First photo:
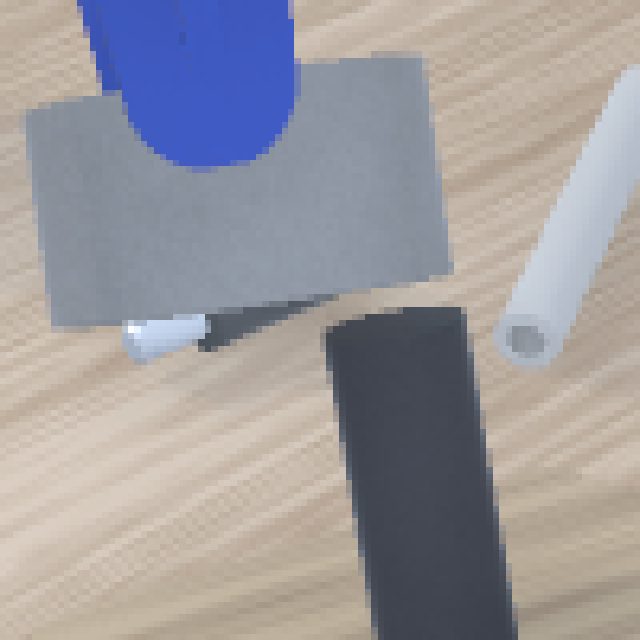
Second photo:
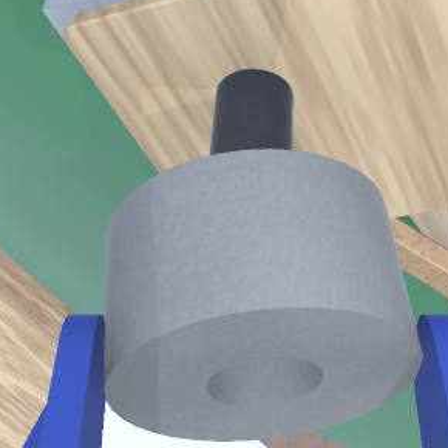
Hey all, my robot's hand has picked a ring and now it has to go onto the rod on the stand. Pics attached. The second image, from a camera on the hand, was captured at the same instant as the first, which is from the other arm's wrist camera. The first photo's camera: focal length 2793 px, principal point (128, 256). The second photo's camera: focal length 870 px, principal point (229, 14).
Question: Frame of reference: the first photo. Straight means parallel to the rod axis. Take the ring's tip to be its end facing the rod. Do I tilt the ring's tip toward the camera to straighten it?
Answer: No.

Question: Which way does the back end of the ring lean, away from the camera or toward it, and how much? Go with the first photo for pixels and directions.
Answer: Away from the camera, 9.2 degrees.

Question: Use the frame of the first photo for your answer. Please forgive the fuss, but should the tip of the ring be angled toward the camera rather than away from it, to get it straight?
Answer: No

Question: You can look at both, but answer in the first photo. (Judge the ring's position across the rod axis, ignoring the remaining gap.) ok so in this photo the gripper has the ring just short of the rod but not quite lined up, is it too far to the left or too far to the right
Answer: too far to the left

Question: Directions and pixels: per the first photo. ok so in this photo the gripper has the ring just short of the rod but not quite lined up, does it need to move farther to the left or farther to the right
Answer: farther to the right

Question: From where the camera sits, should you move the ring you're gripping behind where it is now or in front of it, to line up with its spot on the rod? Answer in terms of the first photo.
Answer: Behind

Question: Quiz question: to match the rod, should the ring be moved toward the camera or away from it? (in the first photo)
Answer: Away from it

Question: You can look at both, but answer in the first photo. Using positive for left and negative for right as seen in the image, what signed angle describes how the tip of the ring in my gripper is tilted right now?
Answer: 1.7°

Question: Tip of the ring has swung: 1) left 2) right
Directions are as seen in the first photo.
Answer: 1
